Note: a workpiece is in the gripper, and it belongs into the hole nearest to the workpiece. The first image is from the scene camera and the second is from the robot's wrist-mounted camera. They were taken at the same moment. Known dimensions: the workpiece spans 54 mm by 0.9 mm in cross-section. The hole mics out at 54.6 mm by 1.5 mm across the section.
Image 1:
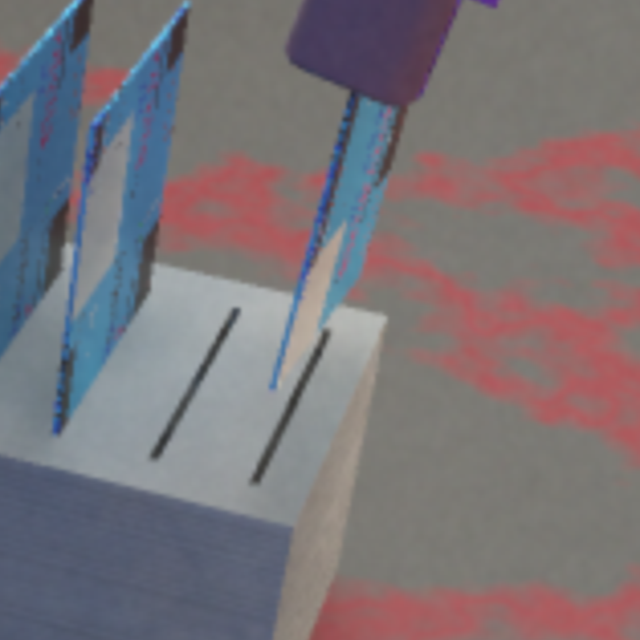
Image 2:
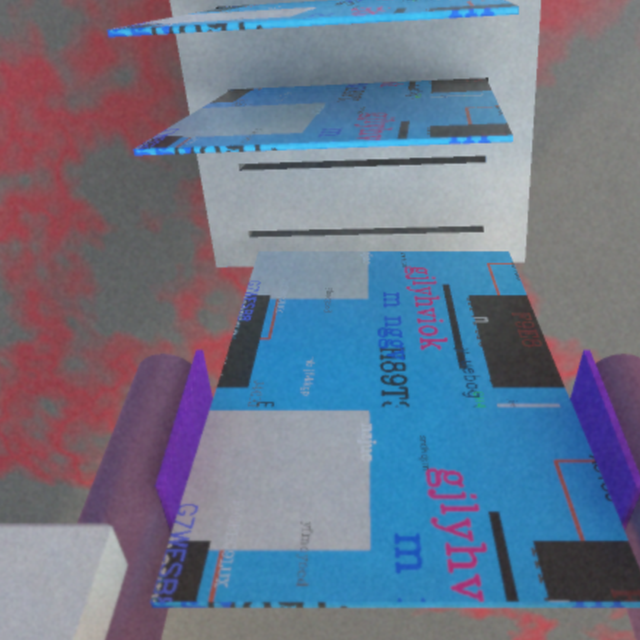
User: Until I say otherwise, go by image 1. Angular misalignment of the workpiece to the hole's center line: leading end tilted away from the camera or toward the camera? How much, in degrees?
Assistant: 4° toward

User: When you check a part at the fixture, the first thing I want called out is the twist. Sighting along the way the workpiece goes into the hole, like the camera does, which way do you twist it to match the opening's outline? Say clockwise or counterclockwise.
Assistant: counterclockwise

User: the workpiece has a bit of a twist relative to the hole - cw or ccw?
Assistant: cw

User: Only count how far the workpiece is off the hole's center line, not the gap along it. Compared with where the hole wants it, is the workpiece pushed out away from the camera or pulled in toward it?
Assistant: Pushed out

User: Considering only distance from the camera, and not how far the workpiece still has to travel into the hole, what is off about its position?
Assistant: It is too far from the camera
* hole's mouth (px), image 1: (293, 402)
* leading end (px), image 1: (316, 330)
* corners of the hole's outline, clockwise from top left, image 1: (323, 330), (332, 332), (259, 482), (250, 480)
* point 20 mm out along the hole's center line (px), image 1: (313, 291)
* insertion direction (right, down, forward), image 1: [-0.09, 0.83, 0.55]
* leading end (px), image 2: (383, 252)
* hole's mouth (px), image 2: (364, 231)
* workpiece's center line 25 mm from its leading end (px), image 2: (386, 312)
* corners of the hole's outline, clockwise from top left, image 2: (251, 231), (480, 225), (480, 232), (252, 237)
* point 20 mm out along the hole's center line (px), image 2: (355, 265)
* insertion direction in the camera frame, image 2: [0.09, -0.48, 0.87]
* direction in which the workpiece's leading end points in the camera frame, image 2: [0.00, -0.54, 0.84]
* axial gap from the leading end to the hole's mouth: 10.8 mm
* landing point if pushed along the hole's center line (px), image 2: (386, 235)
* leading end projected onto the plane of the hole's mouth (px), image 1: (306, 389)

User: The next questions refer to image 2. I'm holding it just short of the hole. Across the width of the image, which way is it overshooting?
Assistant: To the right.

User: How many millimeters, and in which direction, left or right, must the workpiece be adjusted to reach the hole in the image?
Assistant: 5.3 mm, left
